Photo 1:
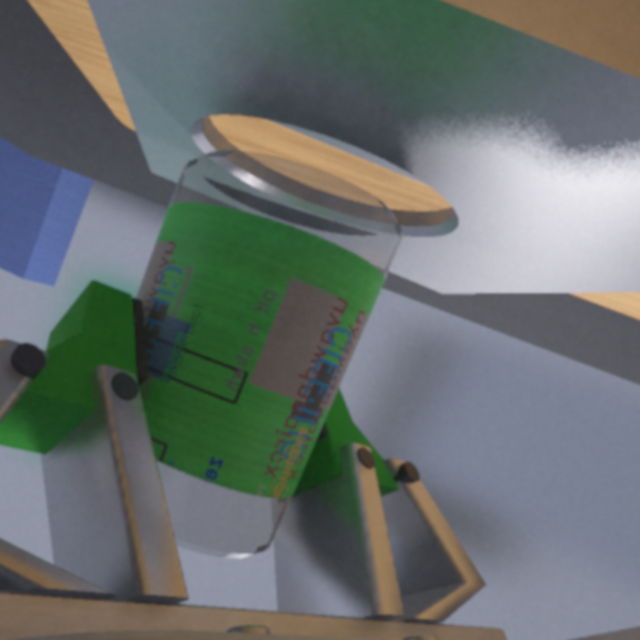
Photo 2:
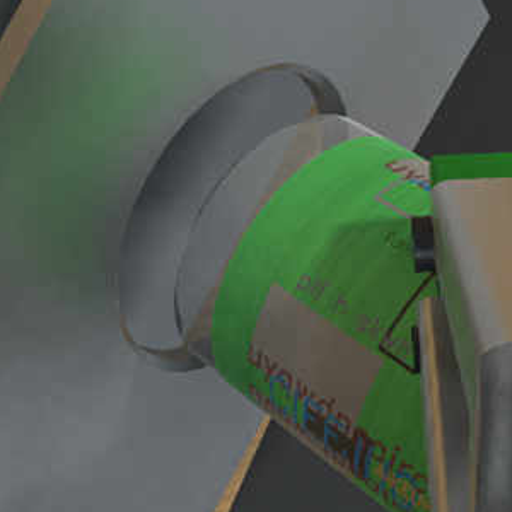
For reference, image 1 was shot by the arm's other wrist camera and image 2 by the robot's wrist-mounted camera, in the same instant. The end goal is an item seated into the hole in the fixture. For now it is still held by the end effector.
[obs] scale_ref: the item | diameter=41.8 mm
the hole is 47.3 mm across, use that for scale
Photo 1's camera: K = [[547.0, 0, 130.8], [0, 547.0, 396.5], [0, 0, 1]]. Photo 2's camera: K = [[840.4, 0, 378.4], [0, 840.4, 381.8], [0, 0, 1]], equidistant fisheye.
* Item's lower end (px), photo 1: [291, 197]
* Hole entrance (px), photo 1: [316, 182]
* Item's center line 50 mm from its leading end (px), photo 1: [194, 443]
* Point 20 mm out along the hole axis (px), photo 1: [268, 285]
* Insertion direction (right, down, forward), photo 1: [0.38, -0.90, -0.21]
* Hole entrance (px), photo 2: [245, 224]
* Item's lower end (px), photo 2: [274, 238]
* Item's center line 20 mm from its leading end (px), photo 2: [375, 306]
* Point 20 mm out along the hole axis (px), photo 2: [352, 284]
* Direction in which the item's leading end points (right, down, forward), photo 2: [-0.75, -0.55, 0.37]
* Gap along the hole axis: 4 mm
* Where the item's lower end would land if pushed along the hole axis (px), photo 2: [255, 227]
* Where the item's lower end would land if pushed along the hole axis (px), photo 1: [301, 176]
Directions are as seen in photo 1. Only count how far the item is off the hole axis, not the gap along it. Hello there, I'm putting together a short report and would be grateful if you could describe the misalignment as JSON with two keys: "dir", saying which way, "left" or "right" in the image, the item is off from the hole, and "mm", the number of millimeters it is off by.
{"dir": "left", "mm": 3}
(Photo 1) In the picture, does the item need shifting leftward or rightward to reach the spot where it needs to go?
It needs shifting rightward.
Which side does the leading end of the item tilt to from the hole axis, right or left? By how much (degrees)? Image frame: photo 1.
Left, 3.0 deg
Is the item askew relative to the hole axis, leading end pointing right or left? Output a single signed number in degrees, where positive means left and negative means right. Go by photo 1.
3.0
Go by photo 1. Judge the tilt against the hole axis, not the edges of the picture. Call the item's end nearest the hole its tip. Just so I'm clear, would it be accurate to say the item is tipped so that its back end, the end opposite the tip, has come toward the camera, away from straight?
Yes
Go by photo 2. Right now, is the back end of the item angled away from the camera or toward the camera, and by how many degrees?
Toward the camera, 2.6 degrees
